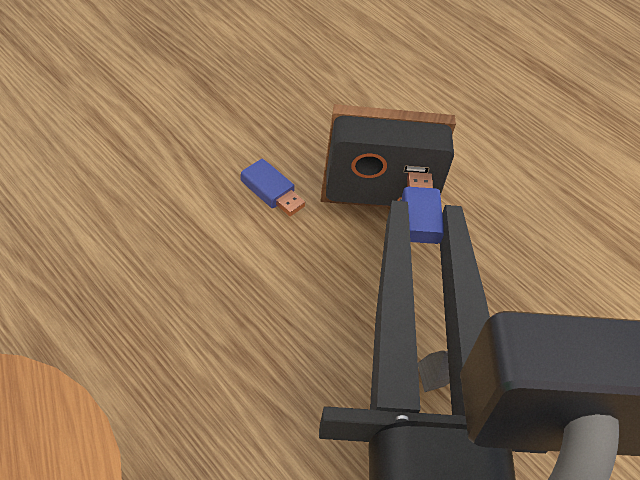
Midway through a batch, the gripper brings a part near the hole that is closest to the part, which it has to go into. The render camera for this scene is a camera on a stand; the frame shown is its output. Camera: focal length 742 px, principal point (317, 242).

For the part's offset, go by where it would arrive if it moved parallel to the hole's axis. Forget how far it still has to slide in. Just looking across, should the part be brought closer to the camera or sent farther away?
farther away

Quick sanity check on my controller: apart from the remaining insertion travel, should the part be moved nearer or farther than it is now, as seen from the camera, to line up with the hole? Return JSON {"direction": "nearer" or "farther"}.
{"direction": "farther"}

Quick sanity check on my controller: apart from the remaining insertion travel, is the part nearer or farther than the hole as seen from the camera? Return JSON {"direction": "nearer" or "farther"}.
{"direction": "nearer"}

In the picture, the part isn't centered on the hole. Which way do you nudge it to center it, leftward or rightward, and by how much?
Leftward, 1.3 mm
